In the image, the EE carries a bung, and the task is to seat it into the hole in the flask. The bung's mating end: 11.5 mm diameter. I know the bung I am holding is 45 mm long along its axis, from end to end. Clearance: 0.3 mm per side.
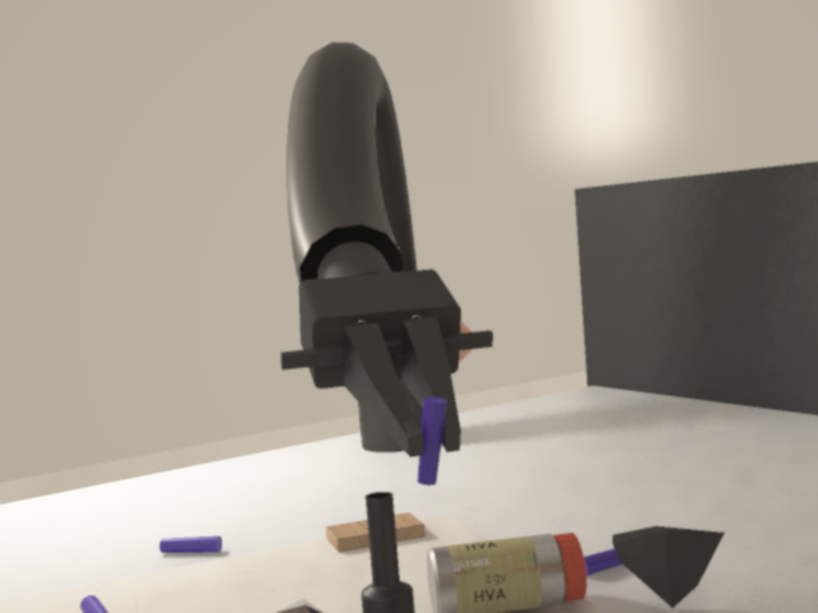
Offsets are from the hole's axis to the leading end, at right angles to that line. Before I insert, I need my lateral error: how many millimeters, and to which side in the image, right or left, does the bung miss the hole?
26 mm, right

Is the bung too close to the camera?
No.

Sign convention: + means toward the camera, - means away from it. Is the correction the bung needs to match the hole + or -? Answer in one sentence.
The correction is +.

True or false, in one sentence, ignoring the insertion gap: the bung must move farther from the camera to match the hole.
False, it must not move farther from the camera.

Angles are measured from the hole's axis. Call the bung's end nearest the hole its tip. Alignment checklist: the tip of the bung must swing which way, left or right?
right

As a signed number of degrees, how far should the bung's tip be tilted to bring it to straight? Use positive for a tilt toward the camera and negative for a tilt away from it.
+6°

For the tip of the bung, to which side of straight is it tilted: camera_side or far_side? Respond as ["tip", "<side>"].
["tip", "far_side"]
